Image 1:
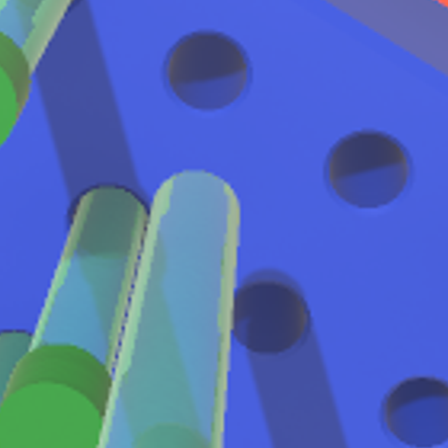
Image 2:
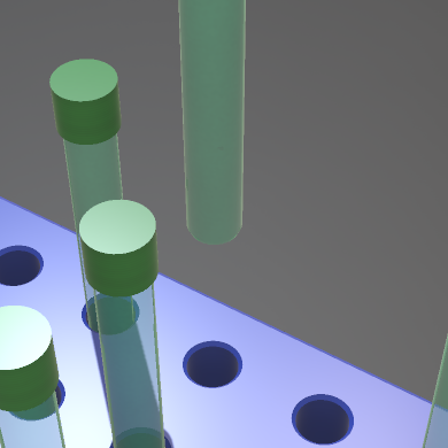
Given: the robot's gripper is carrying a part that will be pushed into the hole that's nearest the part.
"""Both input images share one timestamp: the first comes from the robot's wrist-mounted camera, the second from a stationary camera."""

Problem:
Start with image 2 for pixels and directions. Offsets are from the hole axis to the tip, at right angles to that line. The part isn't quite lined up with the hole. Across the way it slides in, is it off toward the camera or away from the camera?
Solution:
toward
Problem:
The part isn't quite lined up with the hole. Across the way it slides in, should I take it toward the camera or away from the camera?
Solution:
away
